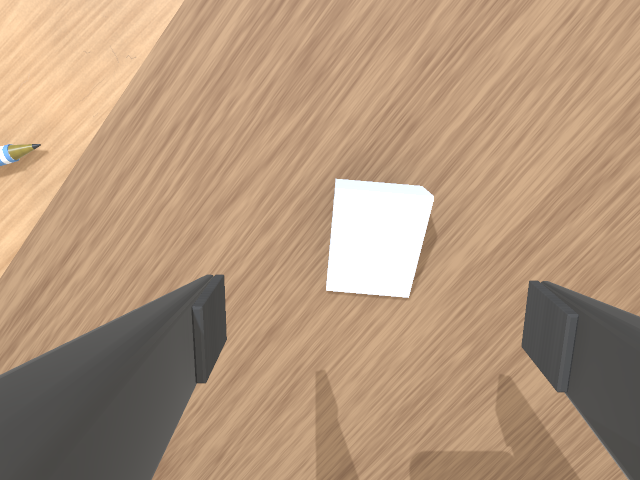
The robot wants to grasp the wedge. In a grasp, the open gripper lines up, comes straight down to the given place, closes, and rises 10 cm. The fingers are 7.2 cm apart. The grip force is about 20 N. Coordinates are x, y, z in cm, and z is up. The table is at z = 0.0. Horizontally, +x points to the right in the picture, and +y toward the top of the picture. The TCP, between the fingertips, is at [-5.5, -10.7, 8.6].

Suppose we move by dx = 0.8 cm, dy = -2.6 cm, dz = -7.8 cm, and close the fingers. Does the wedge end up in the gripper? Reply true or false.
false
